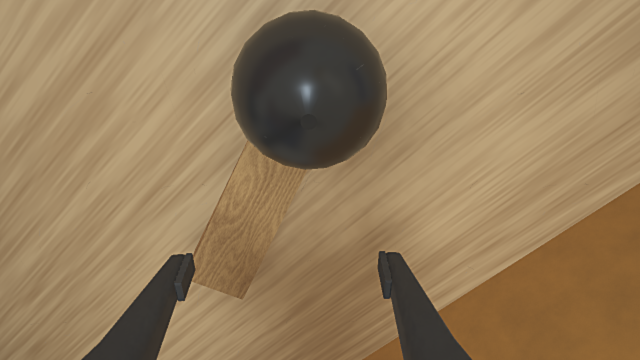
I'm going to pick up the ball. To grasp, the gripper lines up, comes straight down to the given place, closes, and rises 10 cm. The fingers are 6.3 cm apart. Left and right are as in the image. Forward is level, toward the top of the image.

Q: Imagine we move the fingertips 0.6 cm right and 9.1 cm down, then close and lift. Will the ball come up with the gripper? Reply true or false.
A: false
